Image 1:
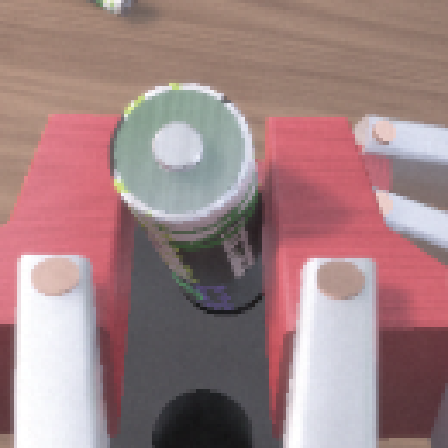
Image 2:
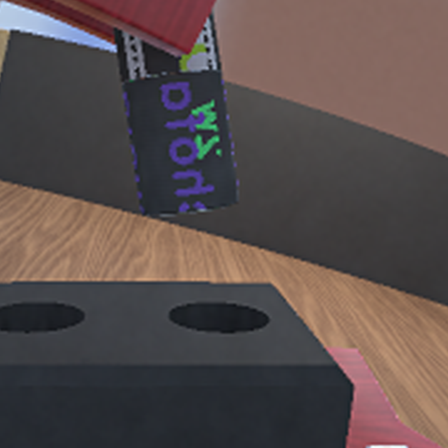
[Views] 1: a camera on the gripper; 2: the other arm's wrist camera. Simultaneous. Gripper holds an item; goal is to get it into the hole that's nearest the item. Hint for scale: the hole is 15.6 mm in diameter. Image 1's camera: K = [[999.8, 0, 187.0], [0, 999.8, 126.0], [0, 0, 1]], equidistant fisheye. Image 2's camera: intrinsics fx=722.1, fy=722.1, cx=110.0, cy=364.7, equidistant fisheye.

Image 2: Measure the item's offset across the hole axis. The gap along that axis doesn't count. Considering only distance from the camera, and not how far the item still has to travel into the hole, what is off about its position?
It is too close to the camera

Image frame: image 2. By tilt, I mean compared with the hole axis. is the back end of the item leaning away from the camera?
yes

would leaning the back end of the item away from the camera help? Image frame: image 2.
no

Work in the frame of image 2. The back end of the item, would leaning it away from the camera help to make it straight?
No

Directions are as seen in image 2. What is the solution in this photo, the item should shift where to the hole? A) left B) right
B

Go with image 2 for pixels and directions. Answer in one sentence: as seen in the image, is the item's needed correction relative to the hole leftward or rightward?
Its needed correction is rightward.

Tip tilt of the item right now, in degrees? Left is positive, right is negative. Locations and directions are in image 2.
-9.0°

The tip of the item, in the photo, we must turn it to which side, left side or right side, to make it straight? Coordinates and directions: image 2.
left

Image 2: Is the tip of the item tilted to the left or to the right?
The tip is tilted to the right.
